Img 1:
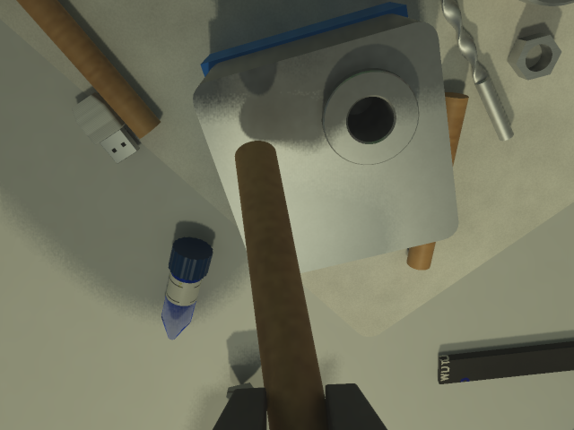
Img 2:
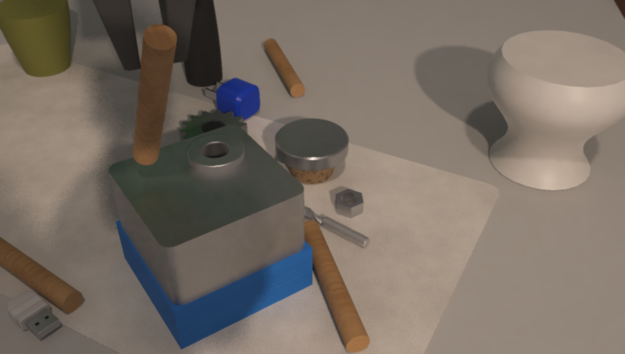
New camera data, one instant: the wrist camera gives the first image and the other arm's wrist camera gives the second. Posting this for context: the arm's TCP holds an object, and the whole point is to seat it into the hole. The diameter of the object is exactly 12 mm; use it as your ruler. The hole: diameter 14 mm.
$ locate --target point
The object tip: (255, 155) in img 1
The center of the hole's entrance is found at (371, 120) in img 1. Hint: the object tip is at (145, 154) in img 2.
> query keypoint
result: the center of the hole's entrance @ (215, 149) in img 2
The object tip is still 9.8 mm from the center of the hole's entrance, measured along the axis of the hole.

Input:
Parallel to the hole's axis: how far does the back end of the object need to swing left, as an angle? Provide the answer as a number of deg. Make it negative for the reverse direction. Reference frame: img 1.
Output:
1
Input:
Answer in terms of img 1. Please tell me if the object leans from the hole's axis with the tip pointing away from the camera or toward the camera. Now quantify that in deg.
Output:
29 deg toward
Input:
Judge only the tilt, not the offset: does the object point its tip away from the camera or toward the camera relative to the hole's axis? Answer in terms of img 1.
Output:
Toward
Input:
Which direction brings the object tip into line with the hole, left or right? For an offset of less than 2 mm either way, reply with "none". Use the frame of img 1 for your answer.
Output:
Right
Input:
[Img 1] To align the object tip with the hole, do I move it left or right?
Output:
Right
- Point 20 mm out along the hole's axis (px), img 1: (385, 141)
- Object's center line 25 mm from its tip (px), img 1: (267, 227)
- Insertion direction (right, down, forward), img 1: [-0.02, -0.46, 0.89]
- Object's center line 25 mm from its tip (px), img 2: (149, 126)
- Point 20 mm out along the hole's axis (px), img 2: (211, 116)
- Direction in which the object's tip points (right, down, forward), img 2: [-0.28, 0.47, 0.84]
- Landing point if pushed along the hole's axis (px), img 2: (149, 170)
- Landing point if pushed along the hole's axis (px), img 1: (256, 144)
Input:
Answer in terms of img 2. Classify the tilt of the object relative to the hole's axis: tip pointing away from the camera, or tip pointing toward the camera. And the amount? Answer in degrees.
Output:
27 deg away
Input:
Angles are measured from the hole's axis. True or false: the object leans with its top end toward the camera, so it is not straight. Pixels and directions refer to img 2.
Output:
True
